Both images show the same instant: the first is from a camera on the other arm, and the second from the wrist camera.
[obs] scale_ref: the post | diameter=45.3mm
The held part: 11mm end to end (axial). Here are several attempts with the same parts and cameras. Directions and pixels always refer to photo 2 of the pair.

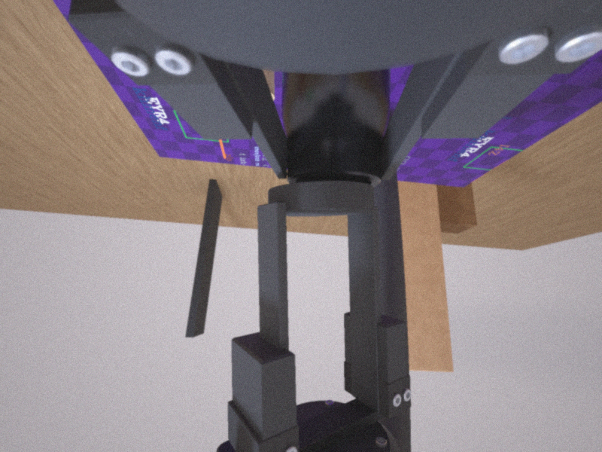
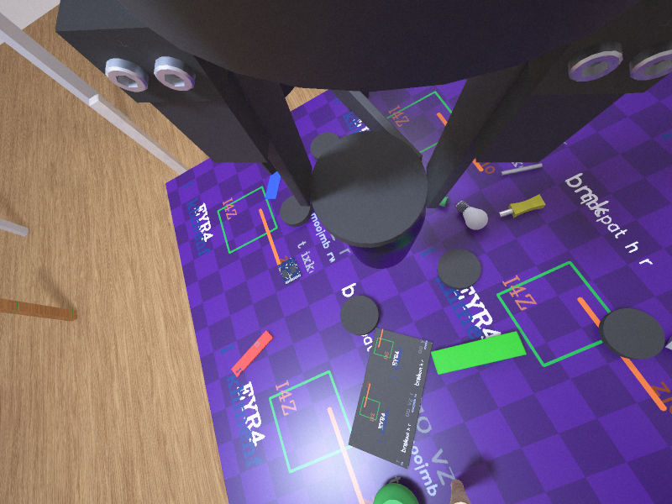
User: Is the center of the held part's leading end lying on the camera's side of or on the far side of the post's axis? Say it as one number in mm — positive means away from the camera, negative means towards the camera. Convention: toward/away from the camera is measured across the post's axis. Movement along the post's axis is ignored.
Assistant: -3
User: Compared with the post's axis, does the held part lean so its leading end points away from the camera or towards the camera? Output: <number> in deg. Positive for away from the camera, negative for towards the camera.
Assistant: 0
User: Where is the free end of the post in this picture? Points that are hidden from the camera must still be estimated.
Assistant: (378, 189)
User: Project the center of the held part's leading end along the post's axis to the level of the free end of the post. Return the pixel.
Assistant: (367, 196)

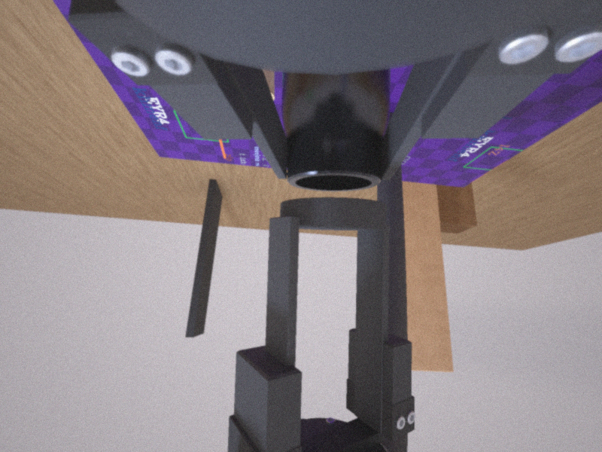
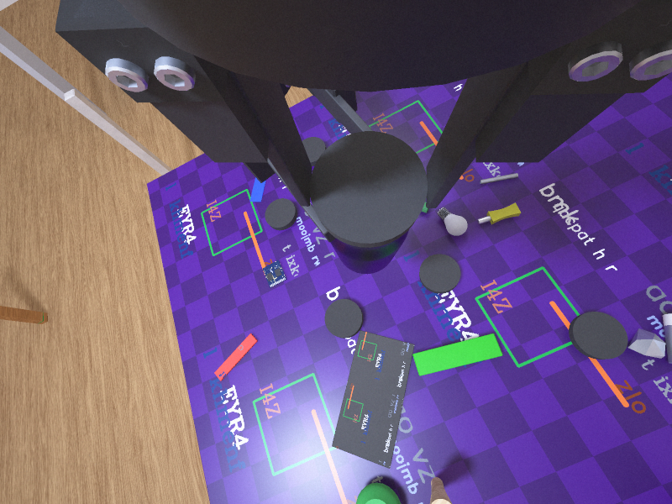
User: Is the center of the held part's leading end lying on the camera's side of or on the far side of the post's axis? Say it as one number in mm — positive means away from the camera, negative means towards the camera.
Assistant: 0
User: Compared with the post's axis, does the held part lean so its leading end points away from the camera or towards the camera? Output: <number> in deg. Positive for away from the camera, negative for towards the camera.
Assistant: 0
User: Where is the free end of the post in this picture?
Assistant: (367, 201)
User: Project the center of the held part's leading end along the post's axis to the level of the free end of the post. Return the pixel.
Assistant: (367, 201)
